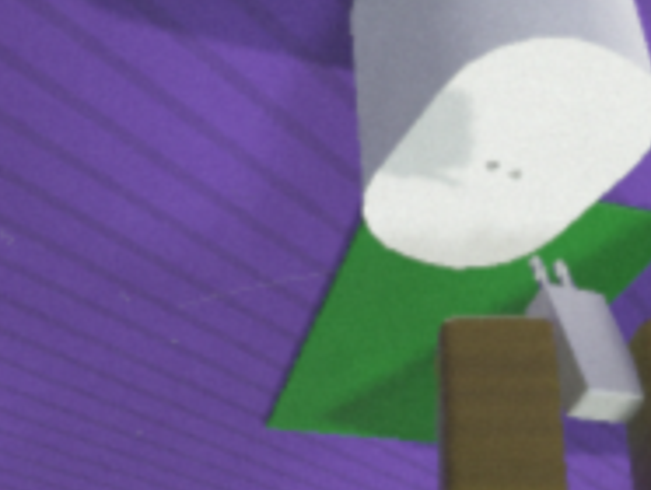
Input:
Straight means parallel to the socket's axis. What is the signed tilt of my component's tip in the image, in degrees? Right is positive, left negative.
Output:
-9°
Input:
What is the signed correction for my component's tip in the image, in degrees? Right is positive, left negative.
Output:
9°
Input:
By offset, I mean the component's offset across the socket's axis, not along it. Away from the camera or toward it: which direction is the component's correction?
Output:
Toward the camera.
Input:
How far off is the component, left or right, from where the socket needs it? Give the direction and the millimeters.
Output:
3.3 mm right
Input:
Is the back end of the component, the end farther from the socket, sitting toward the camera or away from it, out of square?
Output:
Toward the camera
